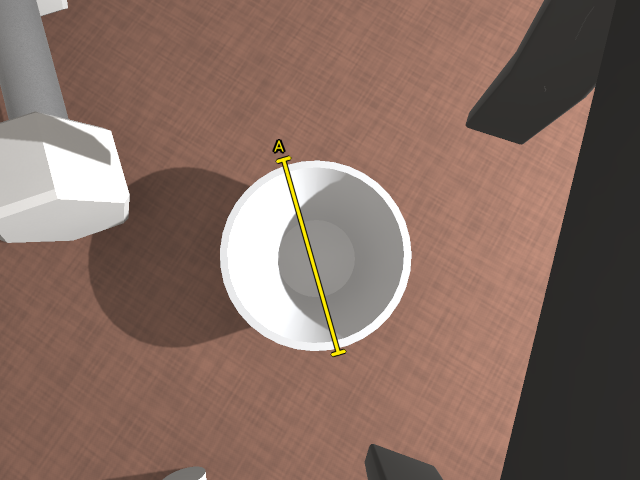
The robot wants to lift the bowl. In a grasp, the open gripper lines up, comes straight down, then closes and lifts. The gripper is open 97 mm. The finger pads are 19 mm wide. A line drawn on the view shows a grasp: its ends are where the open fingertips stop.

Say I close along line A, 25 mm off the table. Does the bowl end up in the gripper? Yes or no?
Yes
